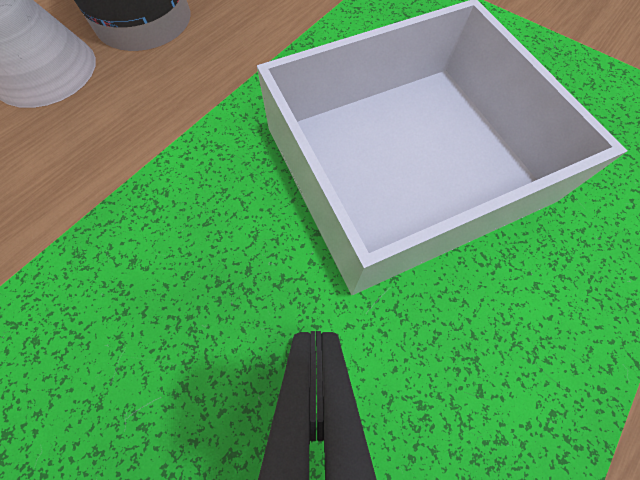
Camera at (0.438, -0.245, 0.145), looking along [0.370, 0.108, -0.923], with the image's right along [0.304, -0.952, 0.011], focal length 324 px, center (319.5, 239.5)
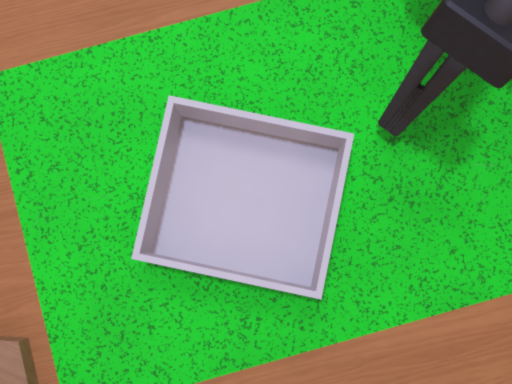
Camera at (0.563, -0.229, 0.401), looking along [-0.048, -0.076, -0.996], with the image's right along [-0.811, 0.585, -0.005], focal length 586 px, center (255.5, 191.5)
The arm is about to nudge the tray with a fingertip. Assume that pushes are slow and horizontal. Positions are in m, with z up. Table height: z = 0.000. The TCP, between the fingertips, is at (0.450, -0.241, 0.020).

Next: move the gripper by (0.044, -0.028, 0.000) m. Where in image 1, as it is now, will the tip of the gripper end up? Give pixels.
(413, 254)

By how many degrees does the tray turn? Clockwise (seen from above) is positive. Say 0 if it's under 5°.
0

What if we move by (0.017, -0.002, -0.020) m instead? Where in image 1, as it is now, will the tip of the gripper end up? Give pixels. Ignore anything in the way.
(332, 308)

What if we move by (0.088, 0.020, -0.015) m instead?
(330, 161)

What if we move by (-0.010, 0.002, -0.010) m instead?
(303, 365)

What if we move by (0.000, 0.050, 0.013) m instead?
(180, 290)
